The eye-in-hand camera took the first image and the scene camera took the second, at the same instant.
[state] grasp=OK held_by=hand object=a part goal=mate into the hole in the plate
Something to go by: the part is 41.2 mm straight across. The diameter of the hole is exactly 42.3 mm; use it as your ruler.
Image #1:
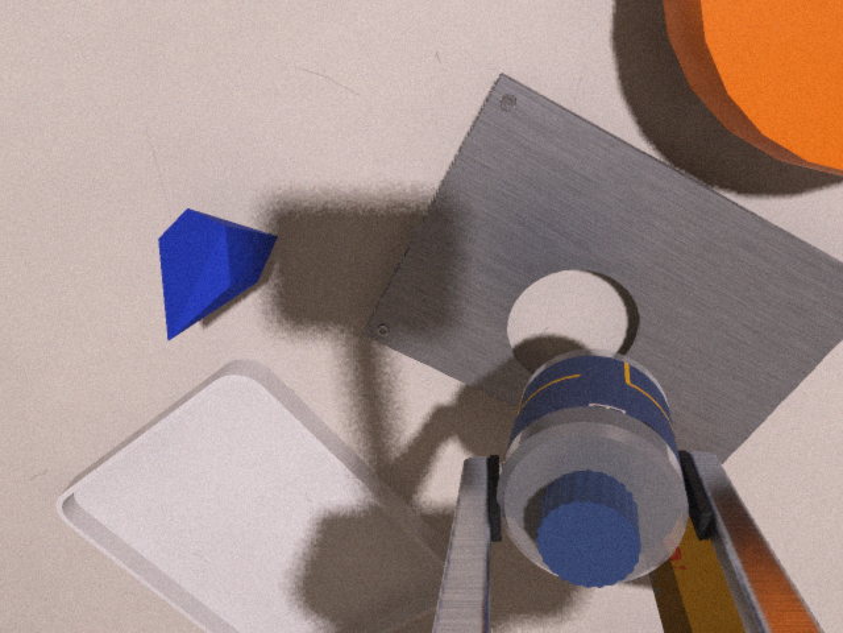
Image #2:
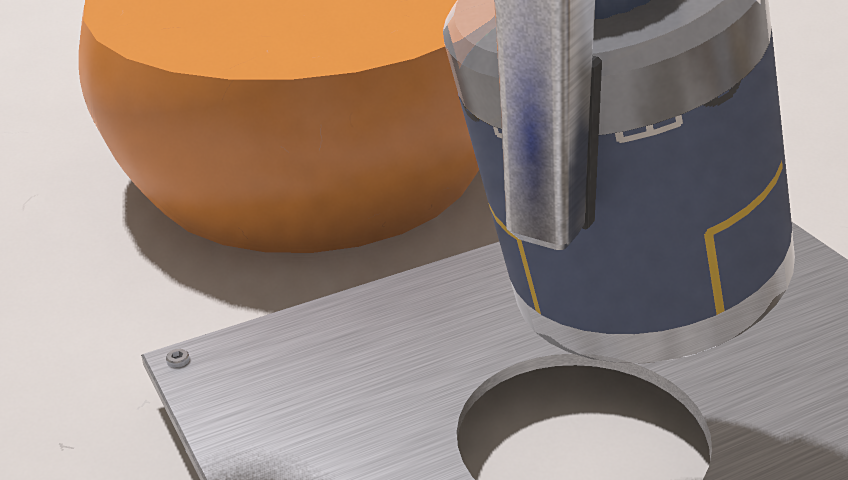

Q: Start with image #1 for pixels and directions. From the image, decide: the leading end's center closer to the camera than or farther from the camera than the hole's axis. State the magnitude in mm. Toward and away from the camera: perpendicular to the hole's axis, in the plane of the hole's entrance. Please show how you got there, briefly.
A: Image #1: leading end at [592, 414], hole at [572, 329]
Image #2: leading end at [652, 277], hole at [582, 433]
Let g be the gap along the axis, d the offset away from image #1's camera, and s the offset to the right in image #1
s ≈ 0.1 mm
In image #1 it looks 24.6 mm out along the axis: 0.49 g + 0.87 d = 24.6
In image #2 it looks 23.8 mm out along the axis: 0.74 g - 0.13 d + 0.66 s = 23.8
Solving: g = 33.7 mm, d = 9.3 mm
Answer: 9.3 mm farther

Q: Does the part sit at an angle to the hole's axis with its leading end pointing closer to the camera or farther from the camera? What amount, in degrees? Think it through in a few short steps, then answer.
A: Leading end at [592, 414]
50 mm back along its center line: [588, 515]
If it were straight, that would be at [623, 548]
The difference has a component of 33.9 px closer to the camera
At about 3.41 px/mm, that's 33.9 / 3.41 = 9.9 mm
Its tail end leans asin(9.9 / 50) = 11° that way, so its leading end points farther from the camera
Answer: 11° farther

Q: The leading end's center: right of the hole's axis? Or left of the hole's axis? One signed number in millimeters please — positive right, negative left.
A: 0.1

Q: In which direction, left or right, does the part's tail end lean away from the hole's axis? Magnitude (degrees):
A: 6° left
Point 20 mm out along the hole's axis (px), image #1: [580, 362]
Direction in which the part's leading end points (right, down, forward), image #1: [0.24, -0.31, 0.92]
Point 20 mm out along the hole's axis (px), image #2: [588, 339]
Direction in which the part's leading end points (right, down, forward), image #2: [0.25, 0.79, 0.56]
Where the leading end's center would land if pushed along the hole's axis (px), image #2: [637, 444]
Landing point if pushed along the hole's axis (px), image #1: [578, 353]

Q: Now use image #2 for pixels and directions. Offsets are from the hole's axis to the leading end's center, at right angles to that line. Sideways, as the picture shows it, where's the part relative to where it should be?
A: Too far right

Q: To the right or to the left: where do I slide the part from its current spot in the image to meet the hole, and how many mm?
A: To the left, 9.1 mm
